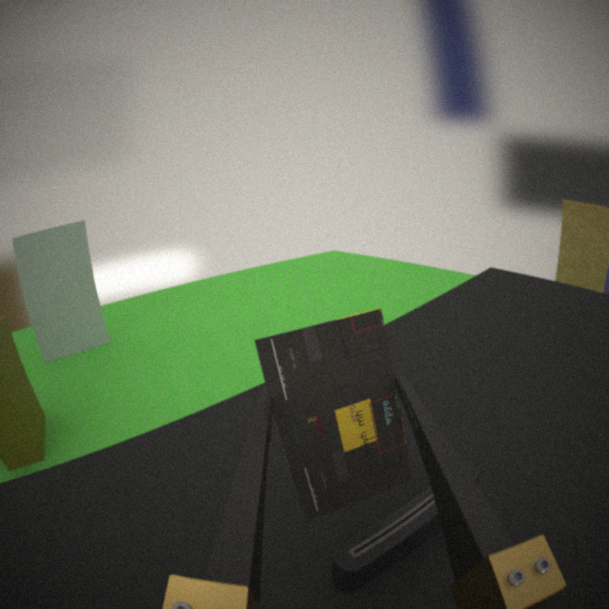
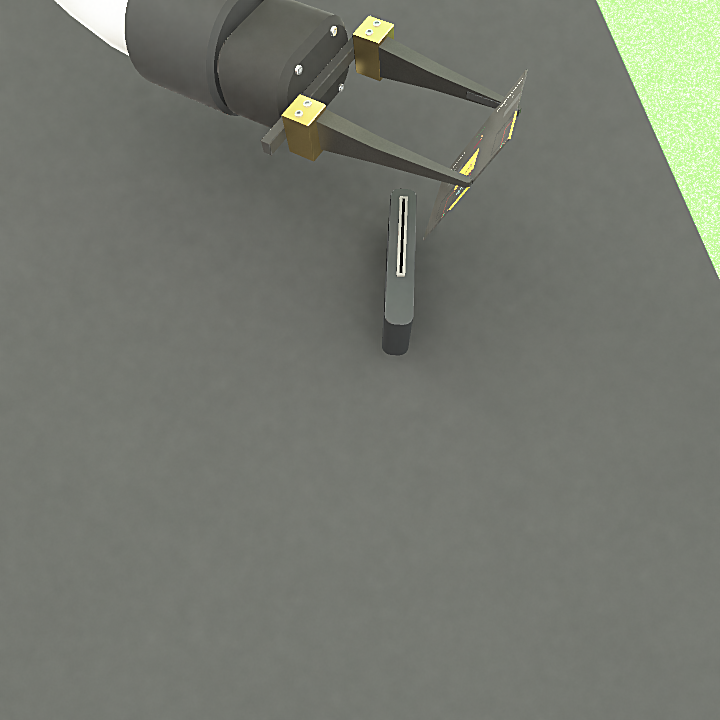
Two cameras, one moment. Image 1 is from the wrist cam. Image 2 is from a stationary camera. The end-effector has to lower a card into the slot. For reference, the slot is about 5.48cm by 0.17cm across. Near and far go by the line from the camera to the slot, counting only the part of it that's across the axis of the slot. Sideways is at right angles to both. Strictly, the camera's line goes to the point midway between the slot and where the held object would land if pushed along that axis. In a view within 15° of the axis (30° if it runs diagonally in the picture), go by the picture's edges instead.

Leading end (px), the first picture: (360, 501)
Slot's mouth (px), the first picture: (400, 522)
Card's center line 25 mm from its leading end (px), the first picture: (351, 458)
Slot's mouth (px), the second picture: (402, 234)
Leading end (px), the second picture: (433, 207)
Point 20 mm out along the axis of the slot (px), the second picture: (404, 212)
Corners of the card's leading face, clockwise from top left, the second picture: (442, 177), (444, 178), (424, 239), (423, 238)
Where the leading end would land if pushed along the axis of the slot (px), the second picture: (431, 219)
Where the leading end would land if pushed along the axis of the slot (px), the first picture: (359, 513)
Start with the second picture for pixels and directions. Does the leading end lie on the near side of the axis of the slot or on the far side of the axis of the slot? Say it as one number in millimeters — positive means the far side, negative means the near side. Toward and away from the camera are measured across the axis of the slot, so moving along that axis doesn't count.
14
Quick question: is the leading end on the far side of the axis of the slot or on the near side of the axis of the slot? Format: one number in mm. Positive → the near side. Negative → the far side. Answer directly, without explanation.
-14
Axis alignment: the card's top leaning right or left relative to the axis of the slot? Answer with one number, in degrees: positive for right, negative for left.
21.8
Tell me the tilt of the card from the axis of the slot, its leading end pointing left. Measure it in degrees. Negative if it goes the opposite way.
21.8
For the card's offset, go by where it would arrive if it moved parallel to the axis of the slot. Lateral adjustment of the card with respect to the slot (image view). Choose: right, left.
Left
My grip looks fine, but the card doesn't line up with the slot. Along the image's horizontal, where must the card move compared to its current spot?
To the left of it.
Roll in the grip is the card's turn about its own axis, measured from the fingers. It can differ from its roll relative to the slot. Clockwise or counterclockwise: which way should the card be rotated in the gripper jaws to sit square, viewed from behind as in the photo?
Clockwise
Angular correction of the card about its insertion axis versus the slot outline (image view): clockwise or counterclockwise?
counterclockwise
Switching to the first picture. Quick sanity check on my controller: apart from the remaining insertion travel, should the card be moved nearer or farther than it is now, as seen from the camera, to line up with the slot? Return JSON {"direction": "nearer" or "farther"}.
{"direction": "nearer"}
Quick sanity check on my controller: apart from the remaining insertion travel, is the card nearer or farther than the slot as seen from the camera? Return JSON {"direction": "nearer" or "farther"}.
{"direction": "farther"}
